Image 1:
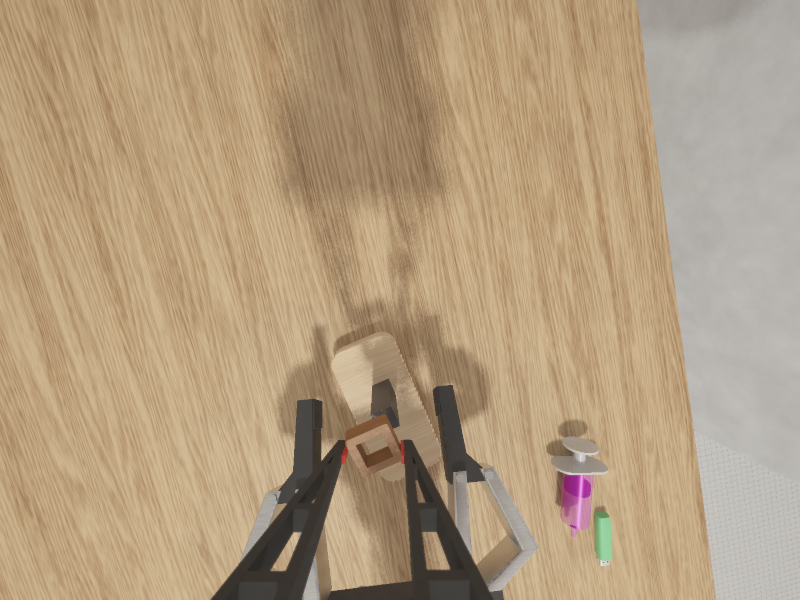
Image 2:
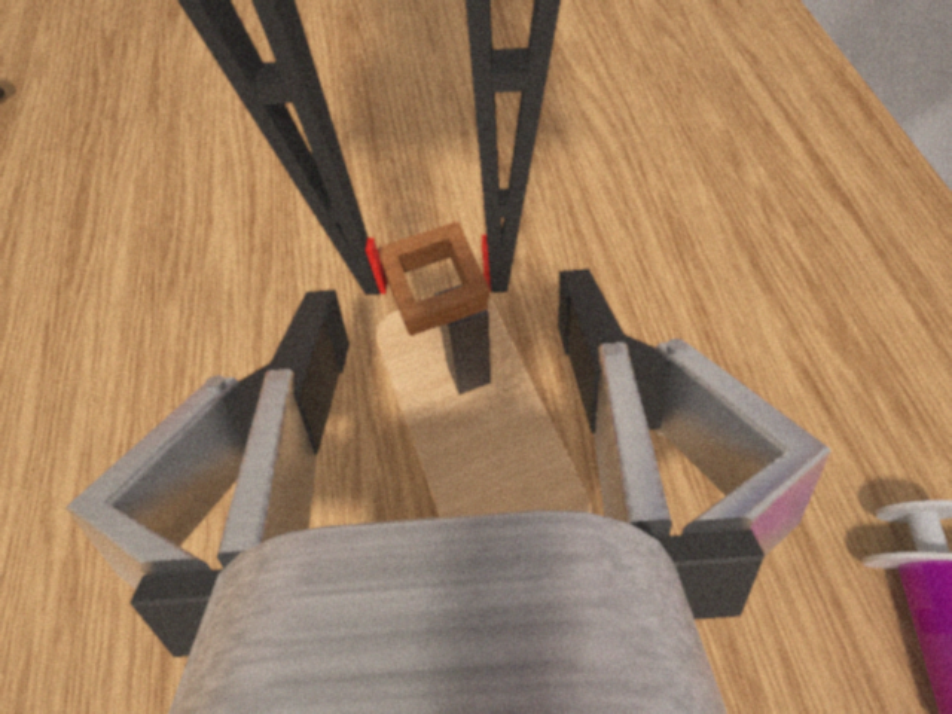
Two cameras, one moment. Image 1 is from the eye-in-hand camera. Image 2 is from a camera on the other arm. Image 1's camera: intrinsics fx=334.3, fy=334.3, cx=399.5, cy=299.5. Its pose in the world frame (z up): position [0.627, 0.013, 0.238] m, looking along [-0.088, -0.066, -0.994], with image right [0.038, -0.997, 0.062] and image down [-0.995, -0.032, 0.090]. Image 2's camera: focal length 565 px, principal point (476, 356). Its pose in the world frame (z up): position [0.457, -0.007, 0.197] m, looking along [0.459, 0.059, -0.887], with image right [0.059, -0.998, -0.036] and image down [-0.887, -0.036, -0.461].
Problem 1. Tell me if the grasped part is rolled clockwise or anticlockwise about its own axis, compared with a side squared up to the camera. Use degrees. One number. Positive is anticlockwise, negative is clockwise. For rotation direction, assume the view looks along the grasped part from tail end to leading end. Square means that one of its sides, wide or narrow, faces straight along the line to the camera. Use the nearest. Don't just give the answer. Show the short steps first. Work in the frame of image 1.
Across its leading end, its midline runs from (354, 447) to (393, 430)
Square to the camera, that would run from (352, 441) to (395, 436)
So it's rolled about 20° anticlockwise
=> 20

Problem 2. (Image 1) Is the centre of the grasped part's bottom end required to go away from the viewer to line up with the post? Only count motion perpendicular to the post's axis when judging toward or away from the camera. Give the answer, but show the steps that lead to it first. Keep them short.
Image 1: leading end at (373, 439), post at (385, 420)
Image 2: leading end at (434, 287), post at (461, 303)
Let g be the gap along the axis, d the offset away from image 1's camera, and s the offset to the right in image 1
s ≈ -6.0 mm
In image 1 it looks 8.4 mm out along the axis: 0.42 g + 0.91 d + 0.03 s = 8.4
In image 2 it looks 4.8 mm out along the axis: 0.55 g - 0.83 d - 0.1 s = 4.8
Solving: g = 12.9 mm, d = 3.5 mm
=> No

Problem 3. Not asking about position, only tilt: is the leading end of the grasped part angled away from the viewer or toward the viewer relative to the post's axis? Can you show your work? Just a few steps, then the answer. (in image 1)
If it were straight, the grasped part would be seen about 28° from end-on
It's seen about 34° from end-on
Its tail end leans 34 - 28 = 6° away from the viewer, so its leading end points toward the viewer
=> Toward

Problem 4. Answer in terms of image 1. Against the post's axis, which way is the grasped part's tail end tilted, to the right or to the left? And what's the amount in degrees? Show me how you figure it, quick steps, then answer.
Leading end at (373, 439)
10 mm back along its center line: (374, 451)
If it were straight, that would be at (373, 449)
The difference has a component of 1.1 px to the right
At about 2.09 px/mm, that's 1.1 / 2.09 = 0.5 mm
Its tail end leans asin(0.5 / 10) = 3° that way, so its leading end points to the left
=> 3° right

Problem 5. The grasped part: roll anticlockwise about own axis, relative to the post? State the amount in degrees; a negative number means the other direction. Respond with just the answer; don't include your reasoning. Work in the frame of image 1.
0

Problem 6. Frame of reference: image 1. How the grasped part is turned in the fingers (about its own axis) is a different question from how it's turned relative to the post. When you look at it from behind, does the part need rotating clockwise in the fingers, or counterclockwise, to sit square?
clockwise

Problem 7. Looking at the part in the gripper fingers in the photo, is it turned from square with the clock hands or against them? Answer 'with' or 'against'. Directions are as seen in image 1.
against

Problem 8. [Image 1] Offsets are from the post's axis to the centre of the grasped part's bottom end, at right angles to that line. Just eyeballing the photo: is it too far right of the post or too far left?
It's too far left.

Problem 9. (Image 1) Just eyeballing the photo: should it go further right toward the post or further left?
It should go further right.
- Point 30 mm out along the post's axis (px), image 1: (386, 450)
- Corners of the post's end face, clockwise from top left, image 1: (370, 415), (391, 406), (399, 426), (379, 434)
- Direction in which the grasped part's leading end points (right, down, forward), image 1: [-0.11, -0.20, 0.97]
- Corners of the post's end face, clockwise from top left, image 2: (433, 293), (473, 280), (489, 313), (448, 327)
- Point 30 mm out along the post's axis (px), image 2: (453, 234)
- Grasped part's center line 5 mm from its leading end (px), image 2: (433, 278)
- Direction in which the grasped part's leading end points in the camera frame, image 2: [-0.01, 0.36, 0.93]
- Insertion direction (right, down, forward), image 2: [0.04, 0.46, 0.89]
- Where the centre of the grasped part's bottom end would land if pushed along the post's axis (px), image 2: (439, 313)
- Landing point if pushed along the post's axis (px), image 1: (374, 427)

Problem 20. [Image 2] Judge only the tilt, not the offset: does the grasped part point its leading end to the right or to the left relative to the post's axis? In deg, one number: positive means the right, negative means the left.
-2

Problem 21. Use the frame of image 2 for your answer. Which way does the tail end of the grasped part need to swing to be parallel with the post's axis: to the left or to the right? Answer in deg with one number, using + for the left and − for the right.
2
